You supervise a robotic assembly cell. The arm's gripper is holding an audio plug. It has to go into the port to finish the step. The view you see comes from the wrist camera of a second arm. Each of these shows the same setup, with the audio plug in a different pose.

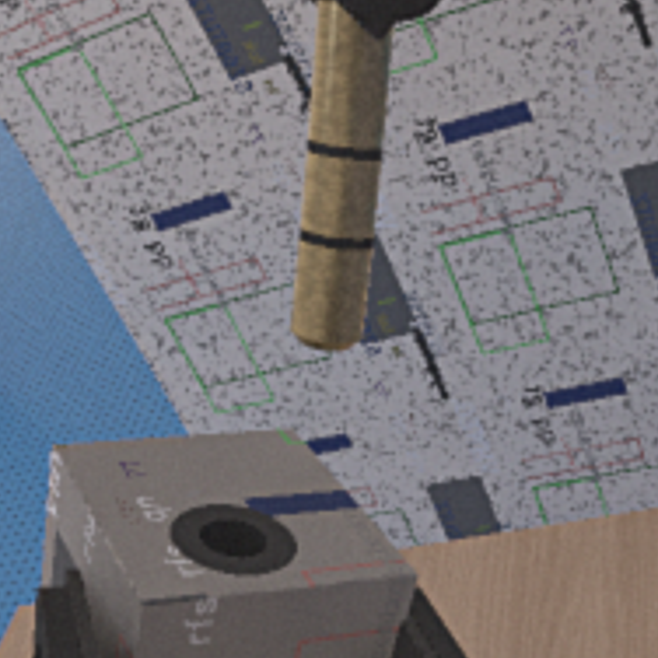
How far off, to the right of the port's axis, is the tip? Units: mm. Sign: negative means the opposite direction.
5
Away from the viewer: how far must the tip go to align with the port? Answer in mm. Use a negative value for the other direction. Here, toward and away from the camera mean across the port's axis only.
3
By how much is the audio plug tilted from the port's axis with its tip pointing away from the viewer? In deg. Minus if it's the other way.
-7

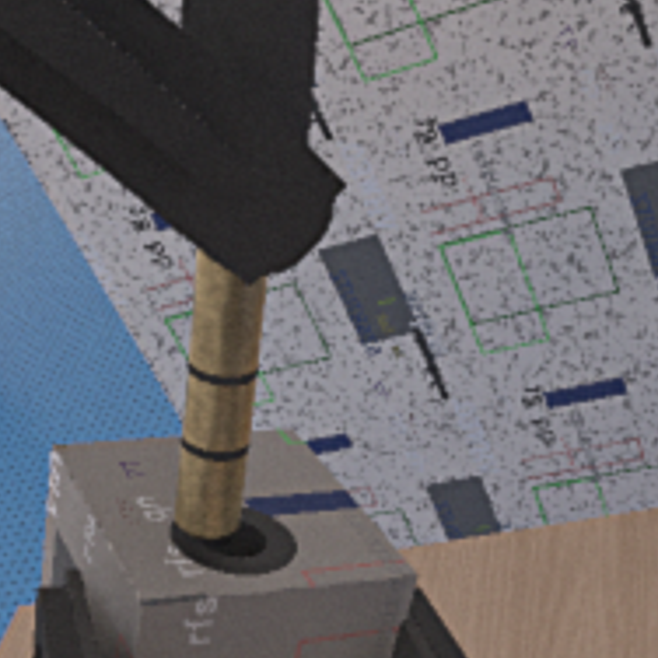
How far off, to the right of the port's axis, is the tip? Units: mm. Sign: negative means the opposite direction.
-3
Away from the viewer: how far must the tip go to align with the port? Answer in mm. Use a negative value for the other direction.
1

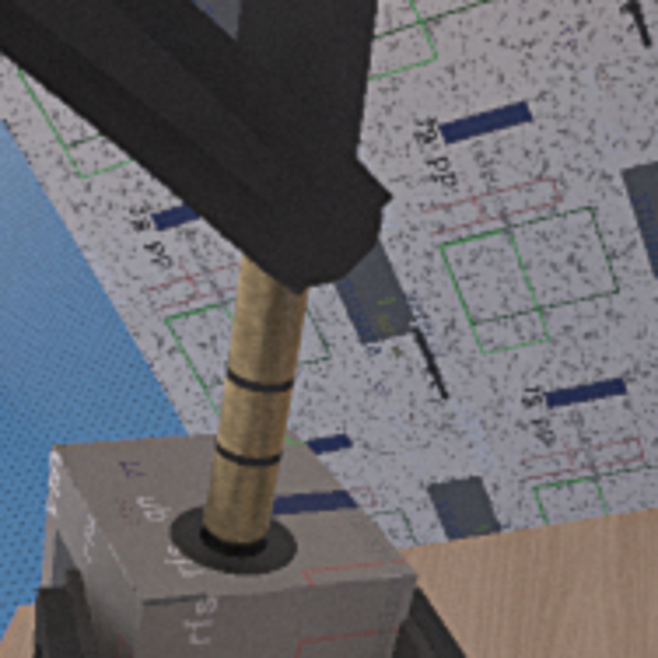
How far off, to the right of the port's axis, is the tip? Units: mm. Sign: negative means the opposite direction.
0
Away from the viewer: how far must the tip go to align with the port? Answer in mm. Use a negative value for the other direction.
0
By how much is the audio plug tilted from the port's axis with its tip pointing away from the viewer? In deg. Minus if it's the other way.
0

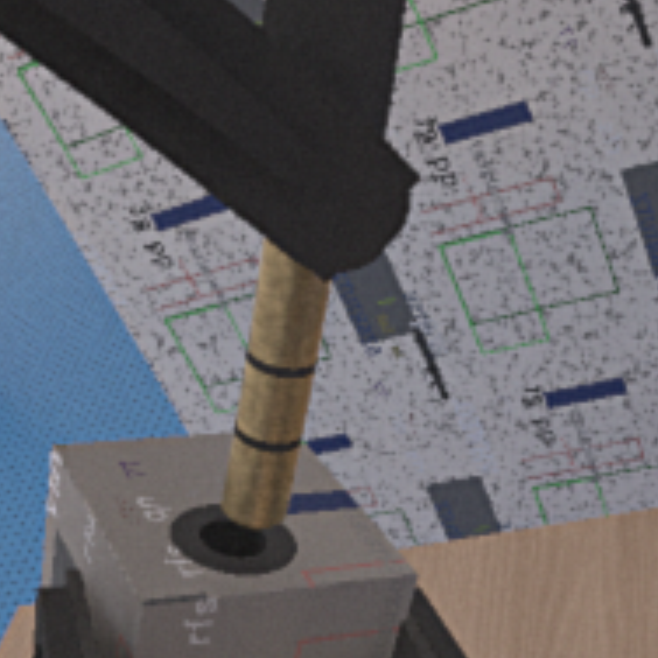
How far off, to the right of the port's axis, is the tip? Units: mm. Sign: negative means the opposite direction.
1
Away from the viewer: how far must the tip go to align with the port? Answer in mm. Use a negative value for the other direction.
1
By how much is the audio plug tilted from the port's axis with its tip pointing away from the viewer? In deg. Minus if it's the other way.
2

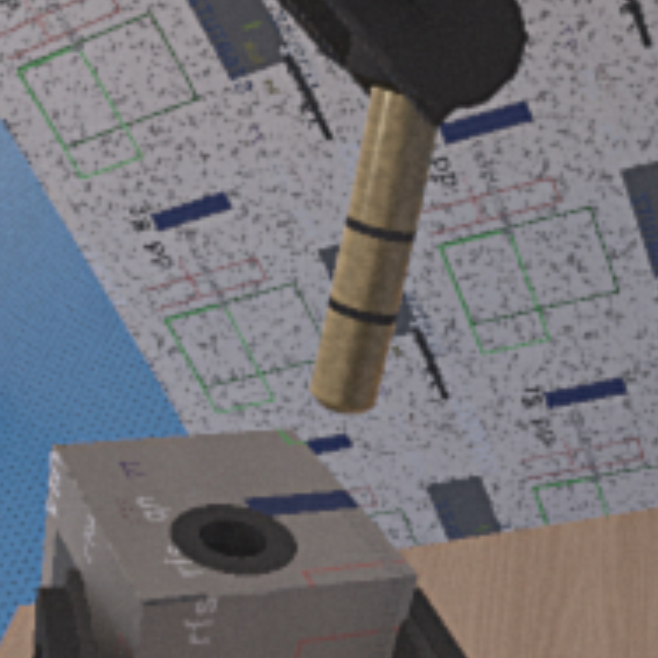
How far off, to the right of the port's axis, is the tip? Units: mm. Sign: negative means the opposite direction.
8
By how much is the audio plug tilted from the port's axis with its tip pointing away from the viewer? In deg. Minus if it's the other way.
-7
